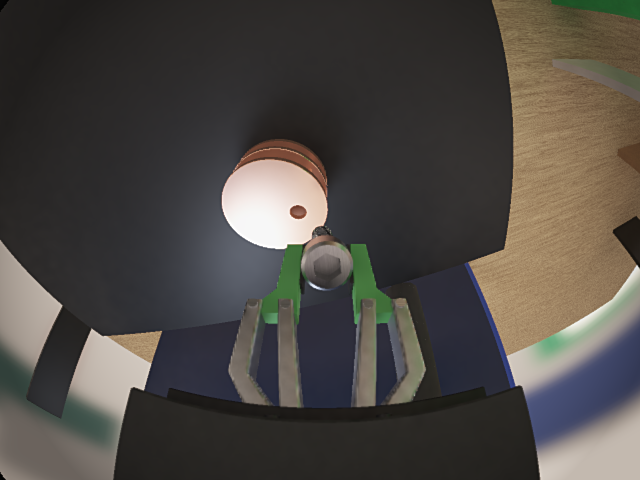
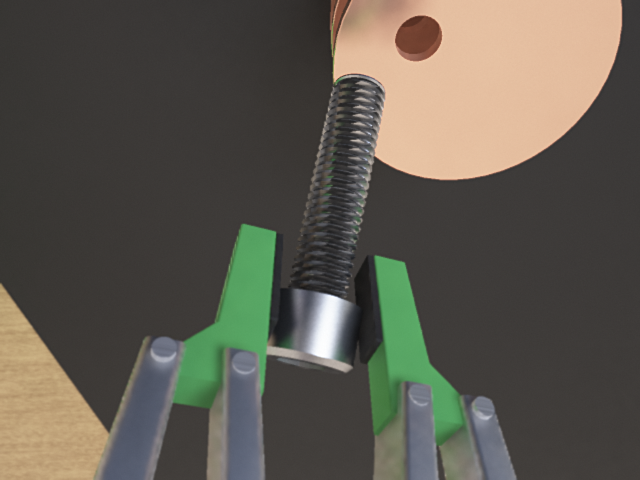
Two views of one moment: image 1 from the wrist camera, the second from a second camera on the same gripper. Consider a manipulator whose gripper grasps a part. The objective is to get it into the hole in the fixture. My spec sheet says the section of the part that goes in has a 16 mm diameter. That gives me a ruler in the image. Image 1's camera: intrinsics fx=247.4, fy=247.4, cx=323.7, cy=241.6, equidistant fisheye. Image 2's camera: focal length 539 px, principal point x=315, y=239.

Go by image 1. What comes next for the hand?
Tilt the part's back end 30.7 degrees further from the camera, pivoting on its tip. Move the part 21.3 mm to the left and 8.0 mm further from the camera. Then push it straight in.
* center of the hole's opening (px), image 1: x=298, y=212
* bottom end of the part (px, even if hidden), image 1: x=321, y=235
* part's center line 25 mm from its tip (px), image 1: x=322, y=242
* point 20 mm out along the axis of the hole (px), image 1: x=296, y=226
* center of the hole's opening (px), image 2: x=418, y=39
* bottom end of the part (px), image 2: x=359, y=89
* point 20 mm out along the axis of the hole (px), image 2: x=427, y=64
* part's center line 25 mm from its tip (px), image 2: x=344, y=164
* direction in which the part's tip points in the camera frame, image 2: [0.20, -0.93, 0.31]
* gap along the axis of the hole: 38.6 mm
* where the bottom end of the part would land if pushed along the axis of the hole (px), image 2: x=353, y=35
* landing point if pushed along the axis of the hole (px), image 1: x=321, y=206

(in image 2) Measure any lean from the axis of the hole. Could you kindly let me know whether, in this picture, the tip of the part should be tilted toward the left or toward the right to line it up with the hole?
The tip should be tilted toward the left.

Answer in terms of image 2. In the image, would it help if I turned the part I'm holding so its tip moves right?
No
